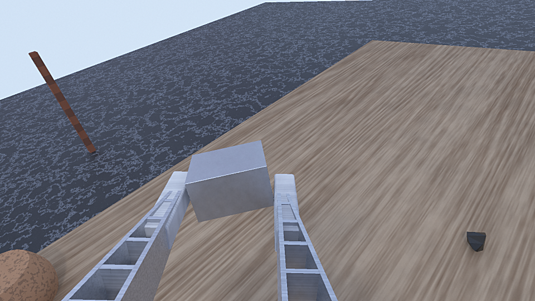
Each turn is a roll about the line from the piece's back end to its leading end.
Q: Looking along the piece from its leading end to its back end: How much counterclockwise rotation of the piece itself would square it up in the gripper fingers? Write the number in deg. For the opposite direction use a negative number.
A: +12.2

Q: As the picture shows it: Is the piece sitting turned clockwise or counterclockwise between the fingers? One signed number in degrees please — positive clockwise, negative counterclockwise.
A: -12.2

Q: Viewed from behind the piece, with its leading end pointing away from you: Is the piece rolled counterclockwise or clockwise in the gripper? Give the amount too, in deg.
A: Counterclockwise, 12.2°
